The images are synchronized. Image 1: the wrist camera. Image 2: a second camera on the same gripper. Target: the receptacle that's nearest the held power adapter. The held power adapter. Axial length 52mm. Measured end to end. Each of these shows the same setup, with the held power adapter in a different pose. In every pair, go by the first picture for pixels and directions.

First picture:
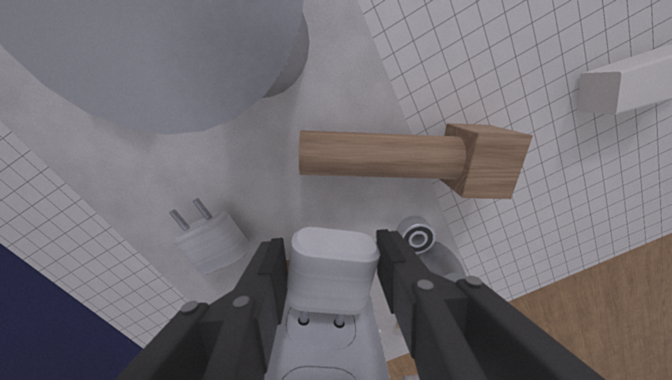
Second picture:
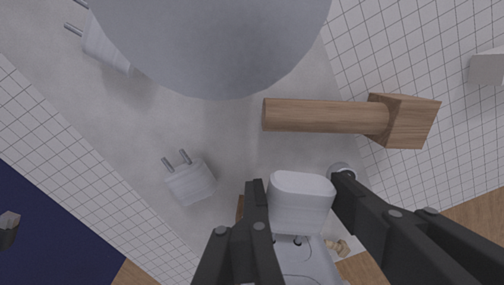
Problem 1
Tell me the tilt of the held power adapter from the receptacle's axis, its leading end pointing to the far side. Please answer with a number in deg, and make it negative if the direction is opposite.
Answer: 0
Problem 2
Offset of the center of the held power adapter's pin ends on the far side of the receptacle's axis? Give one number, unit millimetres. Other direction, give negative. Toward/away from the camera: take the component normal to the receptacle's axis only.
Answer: 0
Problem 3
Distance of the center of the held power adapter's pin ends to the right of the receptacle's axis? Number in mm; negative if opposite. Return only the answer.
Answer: 0
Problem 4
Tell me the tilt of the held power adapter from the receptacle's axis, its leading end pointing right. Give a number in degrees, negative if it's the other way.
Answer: 0
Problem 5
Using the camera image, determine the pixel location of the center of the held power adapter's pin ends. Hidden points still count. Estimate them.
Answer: [321, 321]
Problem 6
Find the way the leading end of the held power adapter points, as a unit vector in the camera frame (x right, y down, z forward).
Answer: [-0.16, 0.91, 0.37]

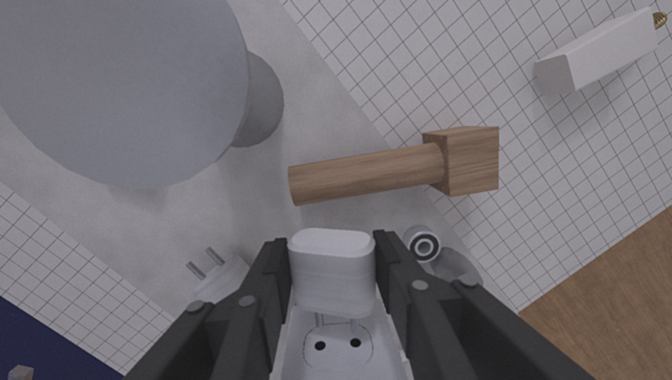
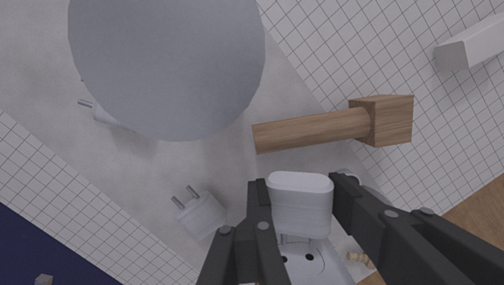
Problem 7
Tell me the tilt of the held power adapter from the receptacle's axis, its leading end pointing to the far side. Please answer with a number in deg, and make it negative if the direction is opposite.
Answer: 2
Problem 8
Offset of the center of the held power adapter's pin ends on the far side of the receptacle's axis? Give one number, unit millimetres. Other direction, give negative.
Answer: -2
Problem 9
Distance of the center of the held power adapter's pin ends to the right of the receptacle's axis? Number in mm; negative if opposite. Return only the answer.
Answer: 0
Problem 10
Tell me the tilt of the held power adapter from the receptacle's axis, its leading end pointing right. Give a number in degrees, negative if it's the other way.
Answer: 1
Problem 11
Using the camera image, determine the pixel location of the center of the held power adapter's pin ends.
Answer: [337, 328]
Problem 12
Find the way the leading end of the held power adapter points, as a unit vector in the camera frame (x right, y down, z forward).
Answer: [0.06, 0.96, 0.28]

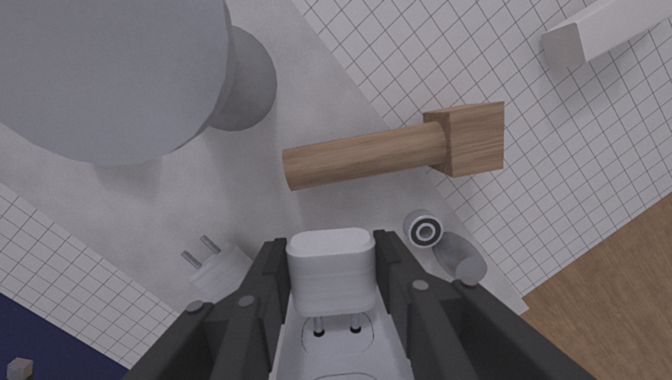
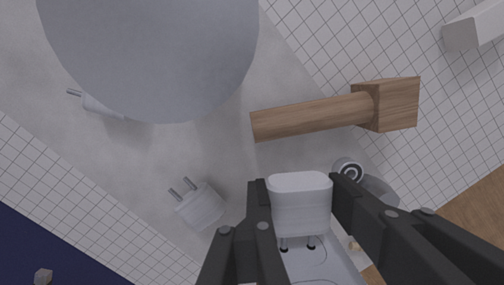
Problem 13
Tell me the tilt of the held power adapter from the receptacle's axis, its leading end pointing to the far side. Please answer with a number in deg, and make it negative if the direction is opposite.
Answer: 0
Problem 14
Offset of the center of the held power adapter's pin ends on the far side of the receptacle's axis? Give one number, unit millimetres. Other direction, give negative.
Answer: 0
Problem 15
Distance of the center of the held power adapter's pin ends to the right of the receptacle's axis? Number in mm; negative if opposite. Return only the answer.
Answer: 0
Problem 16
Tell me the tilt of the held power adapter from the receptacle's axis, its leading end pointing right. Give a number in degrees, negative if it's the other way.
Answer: 0
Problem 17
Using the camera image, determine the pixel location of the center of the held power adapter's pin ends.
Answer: [337, 328]
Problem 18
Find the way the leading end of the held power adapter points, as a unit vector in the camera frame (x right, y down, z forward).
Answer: [0.06, 0.96, 0.28]

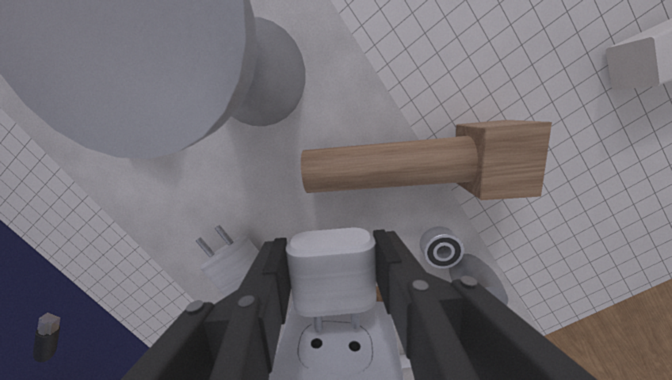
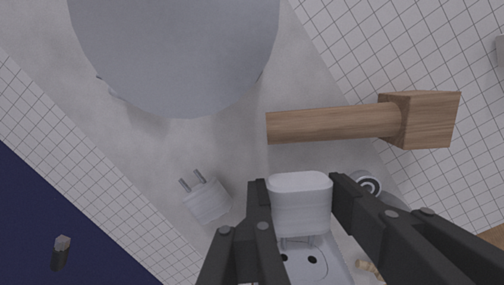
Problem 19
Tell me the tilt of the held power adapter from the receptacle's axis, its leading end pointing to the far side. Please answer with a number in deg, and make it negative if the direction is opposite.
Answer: -1
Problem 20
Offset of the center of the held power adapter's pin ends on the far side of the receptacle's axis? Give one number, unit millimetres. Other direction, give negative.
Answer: 6
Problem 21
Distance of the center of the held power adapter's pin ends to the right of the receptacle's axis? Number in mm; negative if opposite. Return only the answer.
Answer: 1
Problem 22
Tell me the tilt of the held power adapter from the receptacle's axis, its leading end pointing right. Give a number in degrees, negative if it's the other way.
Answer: 5
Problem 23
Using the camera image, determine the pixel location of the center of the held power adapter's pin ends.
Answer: [337, 328]
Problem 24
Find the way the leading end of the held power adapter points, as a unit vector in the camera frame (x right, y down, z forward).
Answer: [0.06, 0.96, 0.28]
